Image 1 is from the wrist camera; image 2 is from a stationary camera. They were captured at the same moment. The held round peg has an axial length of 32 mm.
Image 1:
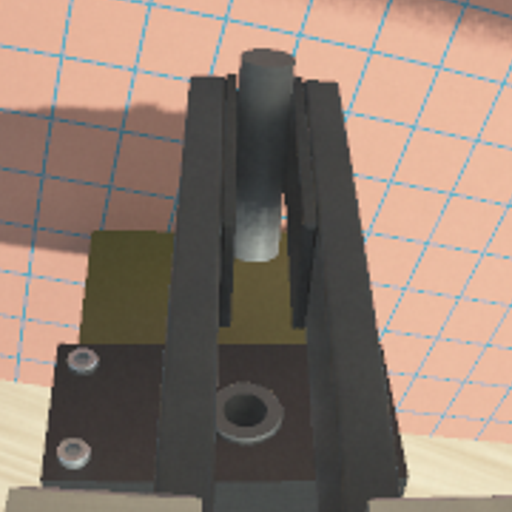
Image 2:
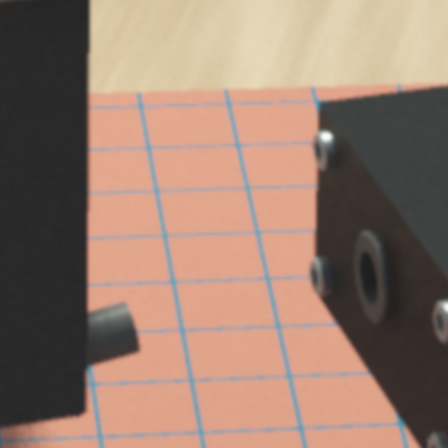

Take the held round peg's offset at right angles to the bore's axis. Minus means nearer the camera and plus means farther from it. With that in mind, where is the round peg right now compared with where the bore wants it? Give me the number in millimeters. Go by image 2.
+1.0 mm
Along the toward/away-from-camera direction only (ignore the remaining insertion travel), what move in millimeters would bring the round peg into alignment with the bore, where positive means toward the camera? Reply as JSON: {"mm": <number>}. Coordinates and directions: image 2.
{"mm": 1.0}
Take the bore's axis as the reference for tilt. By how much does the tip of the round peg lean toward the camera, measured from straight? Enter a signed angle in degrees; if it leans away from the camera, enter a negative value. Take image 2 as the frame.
6°
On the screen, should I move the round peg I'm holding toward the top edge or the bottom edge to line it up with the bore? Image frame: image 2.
top
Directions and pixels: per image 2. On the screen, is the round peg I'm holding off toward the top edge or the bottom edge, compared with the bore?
bottom
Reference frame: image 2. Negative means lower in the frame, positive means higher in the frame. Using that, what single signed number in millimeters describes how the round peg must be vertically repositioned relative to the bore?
+2.0 mm
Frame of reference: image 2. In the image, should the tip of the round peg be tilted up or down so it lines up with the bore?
down
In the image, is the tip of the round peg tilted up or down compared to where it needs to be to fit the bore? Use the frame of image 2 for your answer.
up
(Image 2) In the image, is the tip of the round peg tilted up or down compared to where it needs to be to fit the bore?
up
